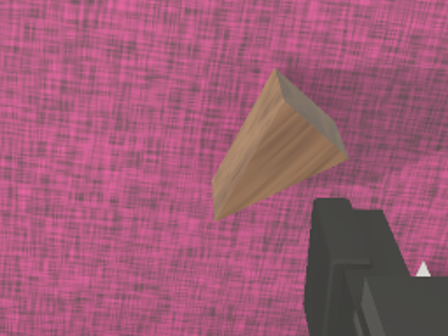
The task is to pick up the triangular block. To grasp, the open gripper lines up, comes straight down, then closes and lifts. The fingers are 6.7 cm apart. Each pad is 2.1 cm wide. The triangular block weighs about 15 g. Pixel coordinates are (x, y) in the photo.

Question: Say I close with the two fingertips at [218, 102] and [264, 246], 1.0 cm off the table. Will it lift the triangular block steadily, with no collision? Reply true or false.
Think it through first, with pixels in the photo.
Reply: Way in: clear.
The fingers overlap it by 1.9 cm from their tips.
Width at the pads: 1.6 cm
Once gripped, the pads press on it about 20° from head-on.
Weight: about 15 g
Center of mass: [277, 142], 1.8 cm horizontally from the middle of where it's gripped
The pads can hold that.
Answer: true
